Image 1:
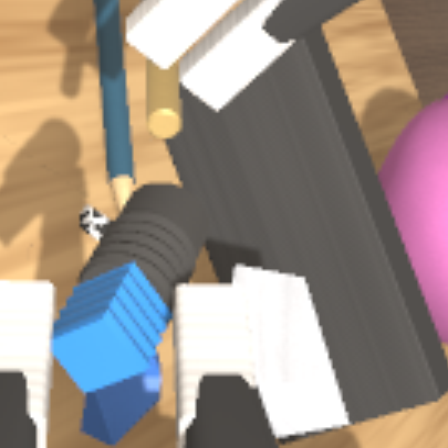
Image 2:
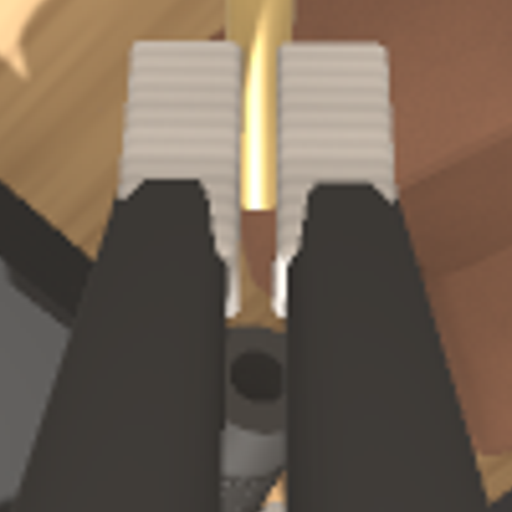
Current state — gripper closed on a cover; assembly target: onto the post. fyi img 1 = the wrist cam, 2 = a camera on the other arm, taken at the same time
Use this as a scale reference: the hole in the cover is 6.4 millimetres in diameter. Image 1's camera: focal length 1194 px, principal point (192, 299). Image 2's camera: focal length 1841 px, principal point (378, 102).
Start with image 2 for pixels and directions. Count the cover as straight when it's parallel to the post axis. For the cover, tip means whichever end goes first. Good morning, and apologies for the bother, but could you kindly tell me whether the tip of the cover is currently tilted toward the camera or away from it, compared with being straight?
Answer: Toward
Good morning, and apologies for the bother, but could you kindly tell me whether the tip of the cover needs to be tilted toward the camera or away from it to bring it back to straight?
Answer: Away
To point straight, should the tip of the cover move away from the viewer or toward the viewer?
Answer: away
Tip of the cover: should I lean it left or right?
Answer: Left.
